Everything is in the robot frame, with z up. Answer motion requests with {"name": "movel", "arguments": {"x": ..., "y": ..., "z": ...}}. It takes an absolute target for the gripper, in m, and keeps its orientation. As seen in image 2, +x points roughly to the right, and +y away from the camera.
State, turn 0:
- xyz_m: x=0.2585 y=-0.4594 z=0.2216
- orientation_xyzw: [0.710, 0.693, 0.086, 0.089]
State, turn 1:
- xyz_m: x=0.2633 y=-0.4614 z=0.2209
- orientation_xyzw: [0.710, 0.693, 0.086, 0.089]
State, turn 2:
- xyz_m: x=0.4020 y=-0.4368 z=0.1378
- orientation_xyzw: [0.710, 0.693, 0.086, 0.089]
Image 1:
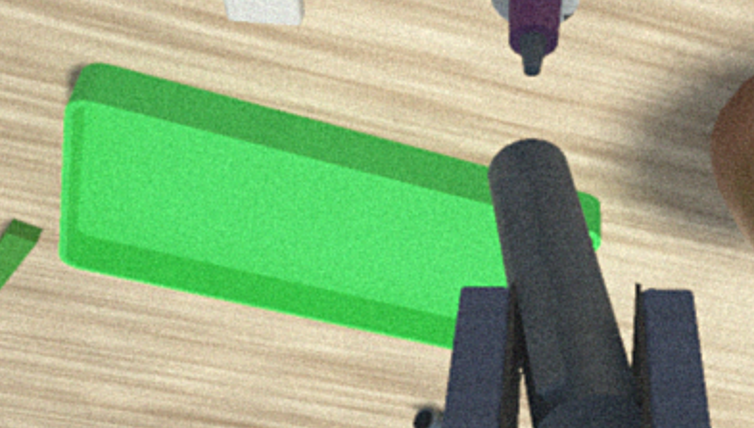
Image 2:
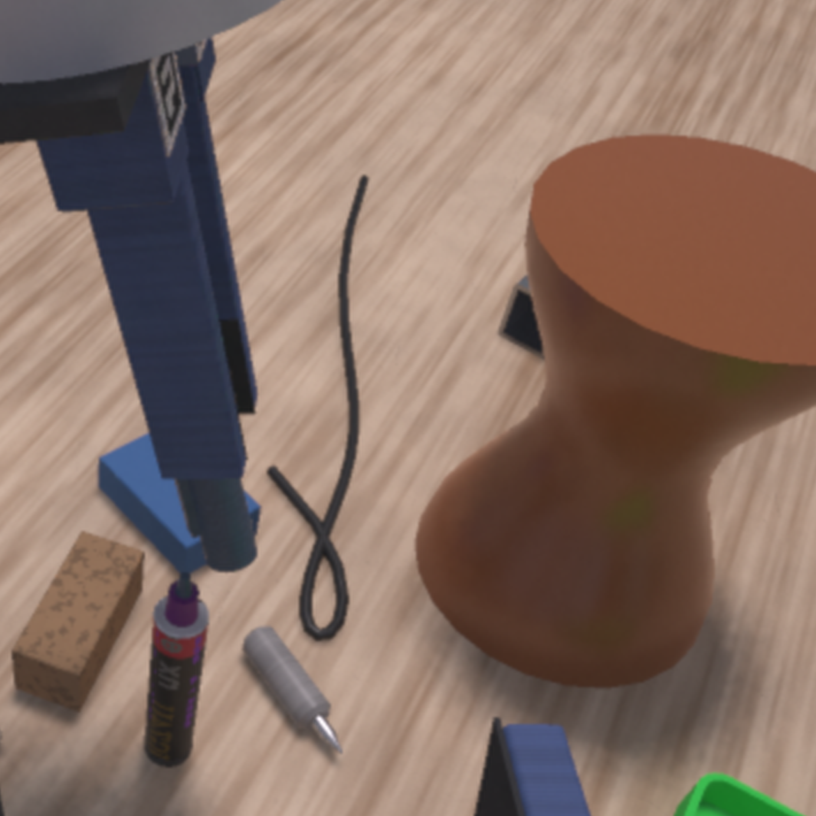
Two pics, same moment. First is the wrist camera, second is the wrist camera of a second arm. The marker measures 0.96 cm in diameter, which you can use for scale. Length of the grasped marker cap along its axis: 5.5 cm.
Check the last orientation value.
[0.710, 0.693, 0.086, 0.089]

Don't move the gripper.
{"name": "movel", "arguments": {"x": 0.4020, "y": -0.4368, "z": 0.1378}}

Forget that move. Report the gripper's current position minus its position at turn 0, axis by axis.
x=0.1435 y=0.0226 z=-0.0838
